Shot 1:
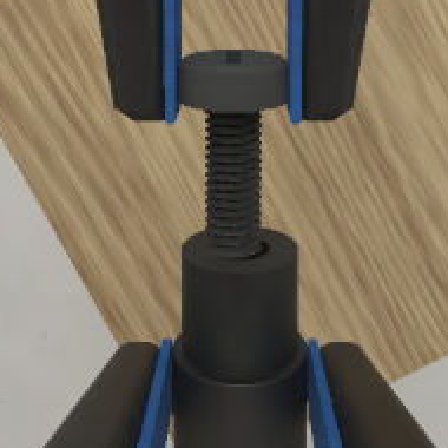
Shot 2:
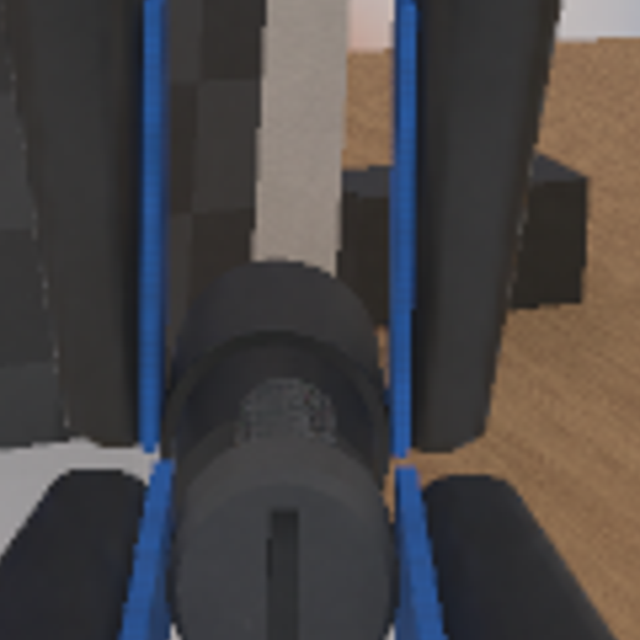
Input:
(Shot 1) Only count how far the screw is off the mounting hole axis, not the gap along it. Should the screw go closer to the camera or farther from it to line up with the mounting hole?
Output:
Farther
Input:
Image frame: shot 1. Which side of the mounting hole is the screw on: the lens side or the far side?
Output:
the lens side
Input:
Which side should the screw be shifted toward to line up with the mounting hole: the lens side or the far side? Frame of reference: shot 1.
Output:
the far side
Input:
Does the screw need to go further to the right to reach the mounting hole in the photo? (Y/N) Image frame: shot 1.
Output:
Y
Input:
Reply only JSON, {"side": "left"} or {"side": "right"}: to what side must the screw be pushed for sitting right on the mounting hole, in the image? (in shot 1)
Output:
{"side": "right"}
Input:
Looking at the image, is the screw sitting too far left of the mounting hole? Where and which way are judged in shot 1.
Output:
Yes
